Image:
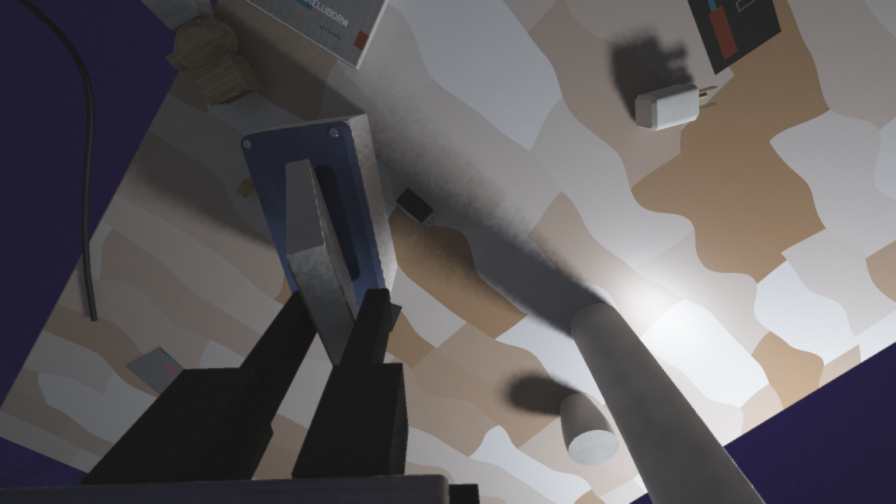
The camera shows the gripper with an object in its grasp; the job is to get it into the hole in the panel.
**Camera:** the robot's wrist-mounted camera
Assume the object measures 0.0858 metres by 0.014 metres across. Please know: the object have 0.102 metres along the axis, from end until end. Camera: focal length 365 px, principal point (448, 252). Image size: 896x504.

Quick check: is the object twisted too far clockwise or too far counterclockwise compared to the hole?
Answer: counterclockwise
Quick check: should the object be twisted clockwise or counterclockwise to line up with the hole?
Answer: clockwise
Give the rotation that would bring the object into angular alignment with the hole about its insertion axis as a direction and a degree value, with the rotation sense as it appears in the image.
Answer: clockwise 2 deg
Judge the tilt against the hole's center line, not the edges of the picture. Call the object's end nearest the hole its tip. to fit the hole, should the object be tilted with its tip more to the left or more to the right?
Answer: right
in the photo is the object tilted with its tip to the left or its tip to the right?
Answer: left
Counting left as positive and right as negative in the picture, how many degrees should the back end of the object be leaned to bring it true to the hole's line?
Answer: 20°
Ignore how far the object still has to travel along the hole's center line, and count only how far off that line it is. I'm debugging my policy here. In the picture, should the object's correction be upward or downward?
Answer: Downward
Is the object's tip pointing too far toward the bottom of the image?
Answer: No
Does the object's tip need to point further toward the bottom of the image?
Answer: Yes
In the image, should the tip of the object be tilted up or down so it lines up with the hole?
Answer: down
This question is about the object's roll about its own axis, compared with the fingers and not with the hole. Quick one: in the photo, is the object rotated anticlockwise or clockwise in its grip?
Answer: It's rotated anticlockwise in its grip.
